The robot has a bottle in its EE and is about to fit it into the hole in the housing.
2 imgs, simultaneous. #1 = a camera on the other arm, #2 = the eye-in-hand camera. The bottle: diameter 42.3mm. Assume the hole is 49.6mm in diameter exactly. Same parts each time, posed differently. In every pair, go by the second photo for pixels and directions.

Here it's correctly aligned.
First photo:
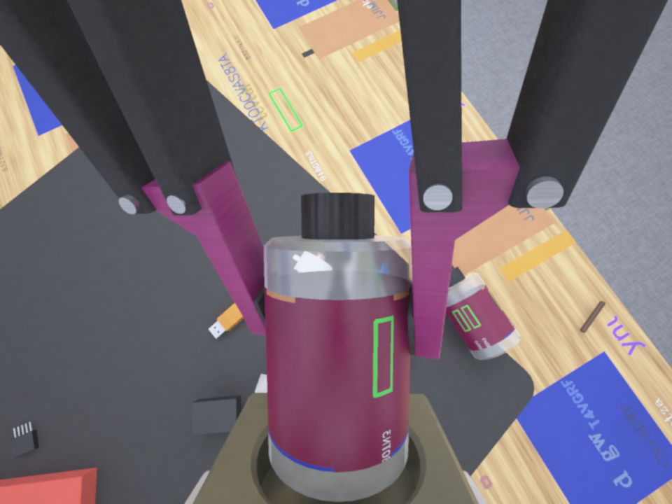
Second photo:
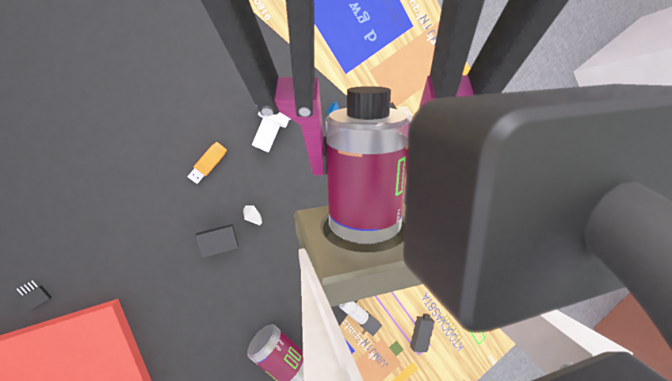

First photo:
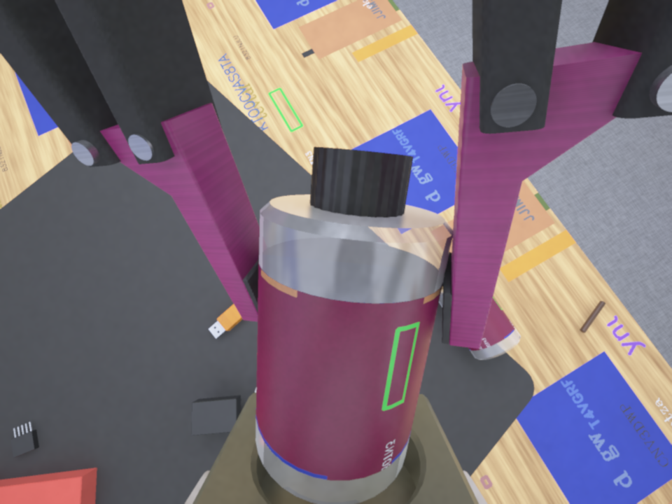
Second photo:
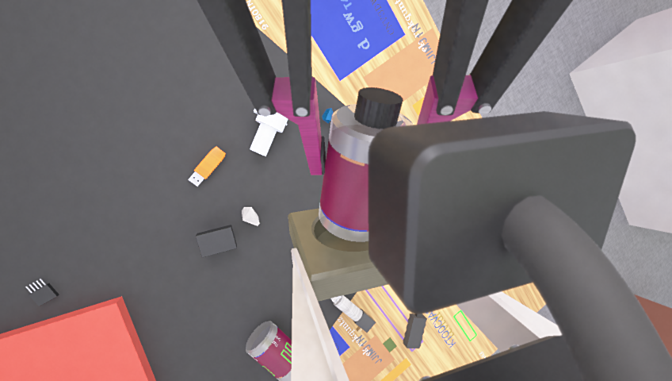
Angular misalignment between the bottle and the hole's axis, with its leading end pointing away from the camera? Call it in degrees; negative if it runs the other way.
9
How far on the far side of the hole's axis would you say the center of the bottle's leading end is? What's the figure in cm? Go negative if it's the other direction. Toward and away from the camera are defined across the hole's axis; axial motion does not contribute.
-0.64

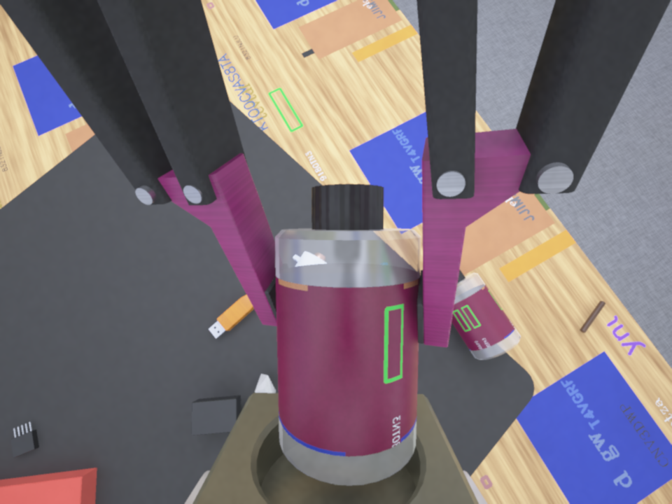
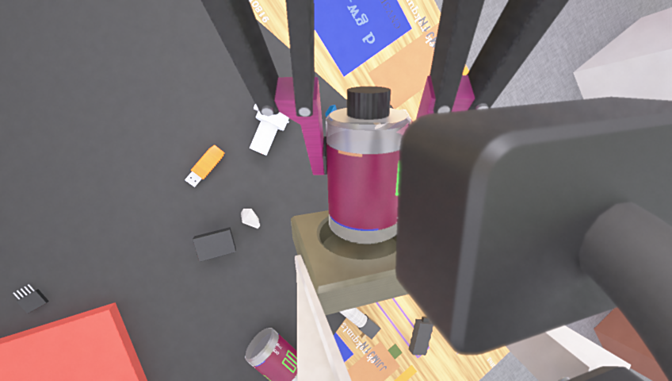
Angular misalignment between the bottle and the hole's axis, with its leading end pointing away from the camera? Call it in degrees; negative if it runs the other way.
0
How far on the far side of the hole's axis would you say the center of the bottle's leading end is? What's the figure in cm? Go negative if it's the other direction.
0.30
